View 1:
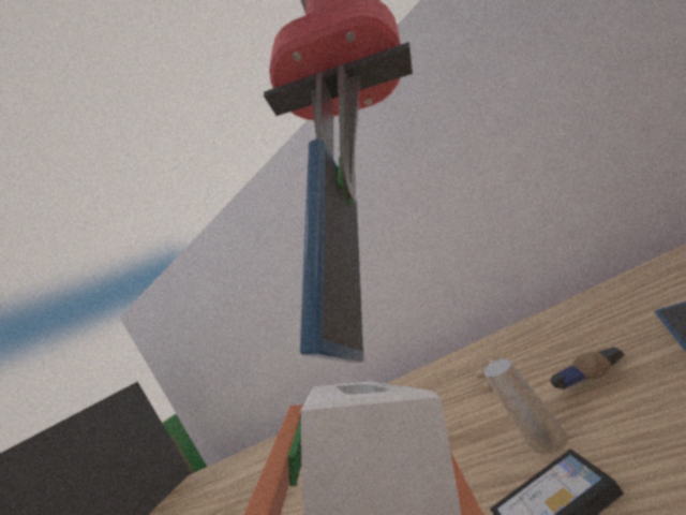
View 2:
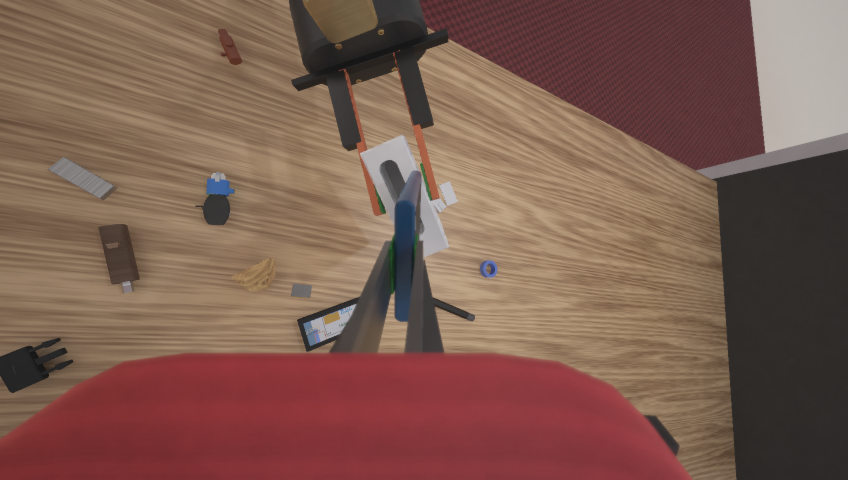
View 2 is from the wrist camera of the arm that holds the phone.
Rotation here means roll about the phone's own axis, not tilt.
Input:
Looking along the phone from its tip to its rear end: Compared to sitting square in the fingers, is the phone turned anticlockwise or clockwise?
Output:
anticlockwise
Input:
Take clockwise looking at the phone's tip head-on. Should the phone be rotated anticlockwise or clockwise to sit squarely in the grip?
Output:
clockwise
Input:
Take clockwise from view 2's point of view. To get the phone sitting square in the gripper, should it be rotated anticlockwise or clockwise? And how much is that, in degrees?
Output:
anticlockwise, 2 deg
